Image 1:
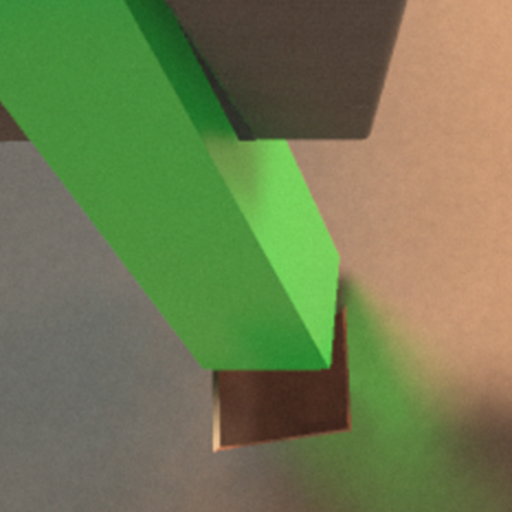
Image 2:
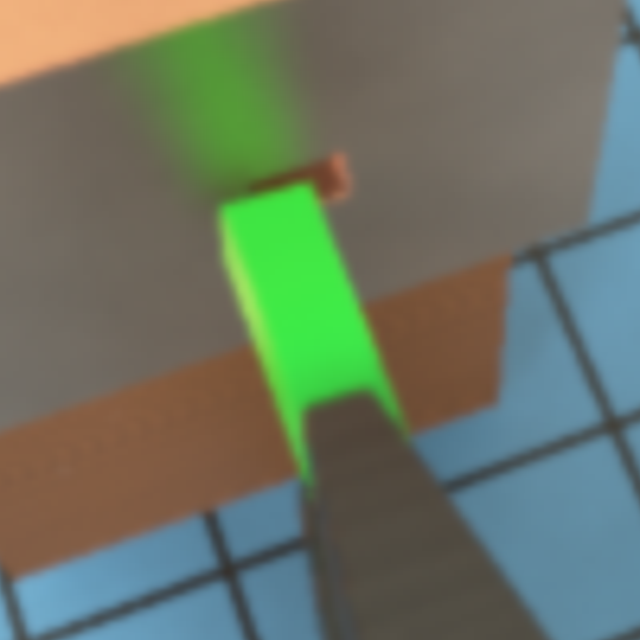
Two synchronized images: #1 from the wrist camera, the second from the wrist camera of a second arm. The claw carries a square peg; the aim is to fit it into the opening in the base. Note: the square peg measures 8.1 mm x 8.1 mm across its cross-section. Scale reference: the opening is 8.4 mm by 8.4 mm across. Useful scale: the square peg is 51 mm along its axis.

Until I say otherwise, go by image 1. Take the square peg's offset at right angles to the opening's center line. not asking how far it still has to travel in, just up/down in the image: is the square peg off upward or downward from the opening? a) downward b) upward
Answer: b
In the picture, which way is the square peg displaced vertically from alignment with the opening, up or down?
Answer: Up
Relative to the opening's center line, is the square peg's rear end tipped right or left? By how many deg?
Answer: 4° right
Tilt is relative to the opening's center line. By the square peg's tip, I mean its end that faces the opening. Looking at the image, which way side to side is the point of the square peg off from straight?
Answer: Left
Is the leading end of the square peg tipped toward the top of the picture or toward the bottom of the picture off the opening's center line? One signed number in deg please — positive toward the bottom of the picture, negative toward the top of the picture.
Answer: 1
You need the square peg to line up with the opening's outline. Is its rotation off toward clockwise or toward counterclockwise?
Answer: It's off toward clockwise.
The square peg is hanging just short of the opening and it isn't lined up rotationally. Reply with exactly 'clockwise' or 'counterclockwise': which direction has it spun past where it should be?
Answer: clockwise
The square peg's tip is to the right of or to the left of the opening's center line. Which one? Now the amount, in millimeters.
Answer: 0.4 mm left
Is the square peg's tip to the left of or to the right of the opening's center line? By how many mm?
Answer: 0.4 mm left
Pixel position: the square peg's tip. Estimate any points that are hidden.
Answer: [272, 312]
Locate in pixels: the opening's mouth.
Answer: [280, 376]
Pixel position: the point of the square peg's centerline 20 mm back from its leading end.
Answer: [179, 156]
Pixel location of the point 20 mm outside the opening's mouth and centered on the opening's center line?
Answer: [164, 238]
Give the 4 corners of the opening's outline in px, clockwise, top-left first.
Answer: [216, 327], [341, 309], [346, 427], [218, 445]
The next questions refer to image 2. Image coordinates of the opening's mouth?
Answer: [300, 190]
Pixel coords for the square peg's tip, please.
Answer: [265, 218]
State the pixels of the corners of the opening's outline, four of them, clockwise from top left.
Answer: [252, 185], [341, 155], [346, 195], [261, 224]
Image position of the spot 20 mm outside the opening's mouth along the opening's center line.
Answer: [375, 382]
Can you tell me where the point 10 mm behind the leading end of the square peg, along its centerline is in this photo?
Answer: [300, 310]
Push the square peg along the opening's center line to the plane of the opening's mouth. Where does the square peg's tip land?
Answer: [259, 203]
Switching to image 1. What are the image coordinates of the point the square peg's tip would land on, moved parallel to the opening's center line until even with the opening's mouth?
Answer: [280, 322]
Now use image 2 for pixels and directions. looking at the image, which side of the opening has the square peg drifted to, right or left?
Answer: left
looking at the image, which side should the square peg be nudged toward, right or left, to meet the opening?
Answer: right
